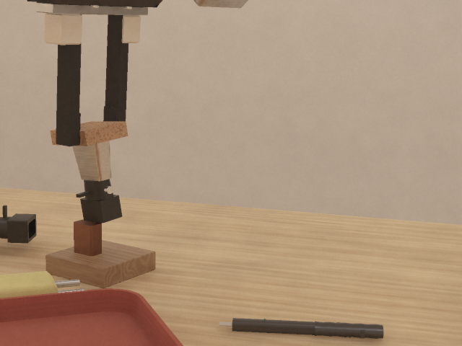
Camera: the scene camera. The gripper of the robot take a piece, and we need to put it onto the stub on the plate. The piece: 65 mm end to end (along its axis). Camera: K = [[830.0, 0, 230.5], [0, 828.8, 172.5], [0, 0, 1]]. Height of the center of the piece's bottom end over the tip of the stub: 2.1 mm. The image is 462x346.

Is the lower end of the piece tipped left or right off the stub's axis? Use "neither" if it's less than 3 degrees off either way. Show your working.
Lower end at x=103, y=218
50 mm back along its center line: x=91, y=147
If it were straight, that would be at x=102, y=146
The difference has a component of 11.2 px left
At about 1.5 px/mm, that's 11.2 / 1.5 = 7.5 mm
Its upper end leans asin(7.5 / 50) = 9° that way, so its lower end points right
=> right

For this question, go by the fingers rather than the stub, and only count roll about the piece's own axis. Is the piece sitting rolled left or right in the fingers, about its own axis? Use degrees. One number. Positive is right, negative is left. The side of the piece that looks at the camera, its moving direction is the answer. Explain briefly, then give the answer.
Across its lower end, its midline runs from x=92, y=221 to x=112, y=215
Square in the fingers, that would run from x=95, y=221 to x=110, y=215
So it's rolled about 15° left
=> -15

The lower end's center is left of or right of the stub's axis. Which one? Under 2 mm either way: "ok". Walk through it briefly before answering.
Lower end at x=103, y=218, stub at x=87, y=222
Gap along the axis ≈ 2.1 mm
Pushed straight on, it lands at x=103, y=221
Its miss has a component of 15.5 px right
Scale that way ≈ 1.48 px/mm
Offset = 15.5 / 1.48 = 10.5 mm
=> right

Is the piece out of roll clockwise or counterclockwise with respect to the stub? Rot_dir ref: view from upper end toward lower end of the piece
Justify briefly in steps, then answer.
Across its lower end, its midline runs from x=92, y=221 to x=112, y=215
Matched to the stub, that would run from x=94, y=221 to x=111, y=215
So it's rolled about 11° clockwise
=> clockwise

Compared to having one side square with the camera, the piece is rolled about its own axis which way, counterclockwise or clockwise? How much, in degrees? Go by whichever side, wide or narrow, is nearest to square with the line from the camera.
counterclockwise, 34 degrees

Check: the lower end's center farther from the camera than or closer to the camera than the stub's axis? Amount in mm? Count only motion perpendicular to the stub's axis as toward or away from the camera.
Unclear from this view: probably between 7.0 mm closer and 5.0 mm farther. A closer look or another angle would help.

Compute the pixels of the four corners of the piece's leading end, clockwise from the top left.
x=83, y=220, x=103, y=213, x=123, y=216, x=103, y=223

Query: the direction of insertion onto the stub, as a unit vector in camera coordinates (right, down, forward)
[-0.02, 0.98, 0.18]

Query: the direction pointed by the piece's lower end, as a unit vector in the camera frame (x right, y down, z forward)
[0.13, 0.97, 0.19]

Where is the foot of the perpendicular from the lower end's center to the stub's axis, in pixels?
x=87, y=219
